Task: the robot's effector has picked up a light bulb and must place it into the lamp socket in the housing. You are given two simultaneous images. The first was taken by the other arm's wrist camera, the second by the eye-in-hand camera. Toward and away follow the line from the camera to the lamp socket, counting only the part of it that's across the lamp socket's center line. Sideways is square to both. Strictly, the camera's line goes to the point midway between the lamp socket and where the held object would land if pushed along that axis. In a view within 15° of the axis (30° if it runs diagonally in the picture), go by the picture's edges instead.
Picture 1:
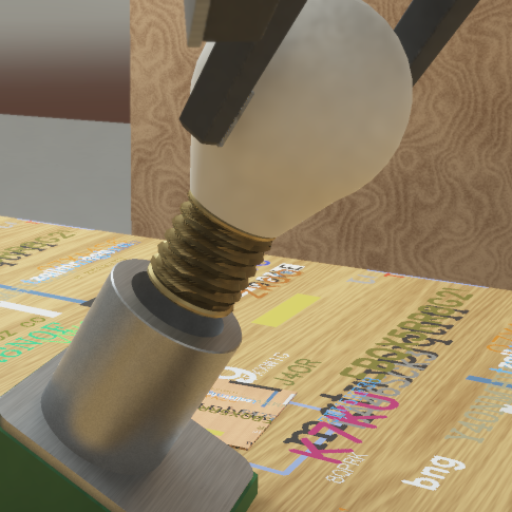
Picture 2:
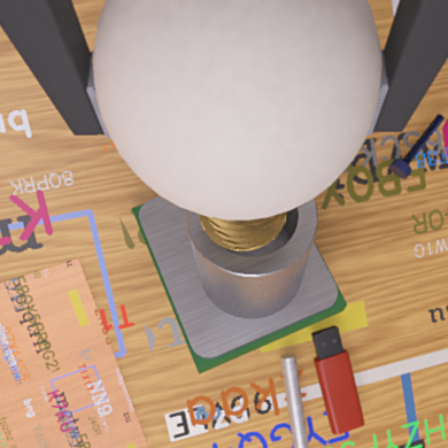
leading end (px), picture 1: (188, 290)
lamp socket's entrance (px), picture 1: (178, 303)
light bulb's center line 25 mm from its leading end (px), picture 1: (233, 211)
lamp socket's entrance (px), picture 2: (252, 214)
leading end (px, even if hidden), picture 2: (242, 212)
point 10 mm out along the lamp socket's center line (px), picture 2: (252, 197)
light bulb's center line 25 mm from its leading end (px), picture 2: (241, 168)
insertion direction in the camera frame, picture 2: [-0.02, 0.35, 0.94]
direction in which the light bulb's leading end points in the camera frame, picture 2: [-0.01, 0.32, 0.95]
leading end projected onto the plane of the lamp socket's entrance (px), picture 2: (243, 217)
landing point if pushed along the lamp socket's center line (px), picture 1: (182, 300)
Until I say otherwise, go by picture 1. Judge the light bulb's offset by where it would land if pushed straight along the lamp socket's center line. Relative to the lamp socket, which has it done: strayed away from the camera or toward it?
away
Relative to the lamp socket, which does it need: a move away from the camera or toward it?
toward
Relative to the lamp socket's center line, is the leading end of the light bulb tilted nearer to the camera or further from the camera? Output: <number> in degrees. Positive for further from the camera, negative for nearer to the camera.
-1
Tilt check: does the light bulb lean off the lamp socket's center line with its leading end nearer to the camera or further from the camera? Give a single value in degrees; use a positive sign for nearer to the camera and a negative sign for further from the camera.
1
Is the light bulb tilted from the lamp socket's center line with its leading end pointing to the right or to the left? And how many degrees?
2 degrees right
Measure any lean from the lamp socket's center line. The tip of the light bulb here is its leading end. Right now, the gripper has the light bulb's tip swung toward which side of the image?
Right
